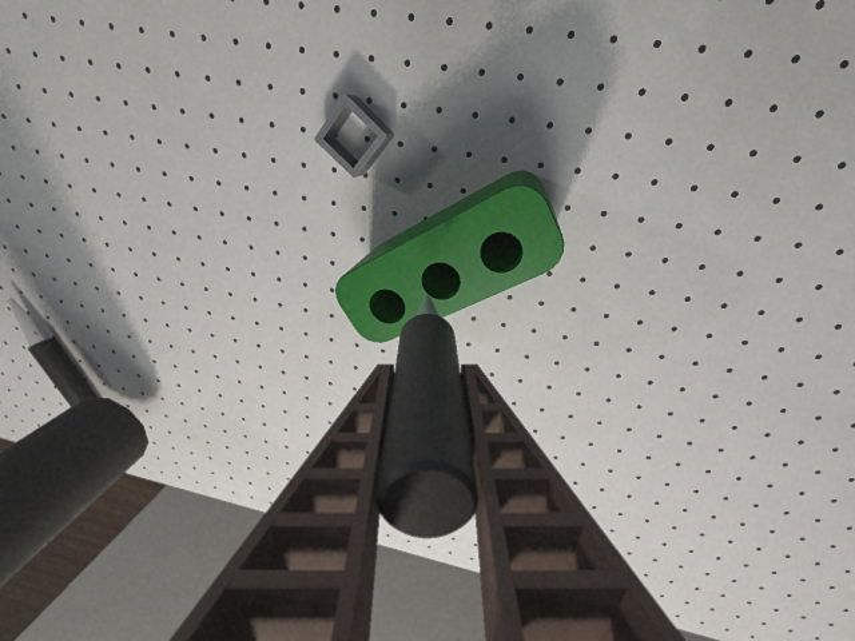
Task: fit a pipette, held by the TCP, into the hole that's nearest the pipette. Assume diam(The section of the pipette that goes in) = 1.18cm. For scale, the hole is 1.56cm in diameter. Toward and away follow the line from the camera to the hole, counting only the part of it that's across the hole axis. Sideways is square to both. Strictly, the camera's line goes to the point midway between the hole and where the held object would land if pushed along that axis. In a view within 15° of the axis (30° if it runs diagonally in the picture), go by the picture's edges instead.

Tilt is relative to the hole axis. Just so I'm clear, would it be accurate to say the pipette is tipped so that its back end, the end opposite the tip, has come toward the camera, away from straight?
Yes

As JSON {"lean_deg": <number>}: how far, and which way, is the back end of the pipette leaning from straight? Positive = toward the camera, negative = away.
{"lean_deg": 8}

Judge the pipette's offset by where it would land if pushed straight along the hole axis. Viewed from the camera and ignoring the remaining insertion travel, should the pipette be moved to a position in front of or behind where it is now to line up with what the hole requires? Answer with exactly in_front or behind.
in_front

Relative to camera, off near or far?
Far

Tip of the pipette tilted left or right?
Left

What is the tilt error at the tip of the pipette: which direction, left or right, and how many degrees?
Left, 9°

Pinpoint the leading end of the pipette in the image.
(427, 299)

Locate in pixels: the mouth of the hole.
(440, 281)

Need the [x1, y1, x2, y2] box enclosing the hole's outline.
[421, 262, 460, 299]

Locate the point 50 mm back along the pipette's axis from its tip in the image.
(427, 368)

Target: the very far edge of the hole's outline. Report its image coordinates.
(432, 297)

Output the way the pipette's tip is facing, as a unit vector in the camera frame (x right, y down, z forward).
[0.00, -0.38, 0.92]

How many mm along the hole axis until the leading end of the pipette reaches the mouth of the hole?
16.9 mm

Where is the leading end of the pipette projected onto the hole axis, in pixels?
(432, 297)

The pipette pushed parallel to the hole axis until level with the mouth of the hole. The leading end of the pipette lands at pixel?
(436, 282)
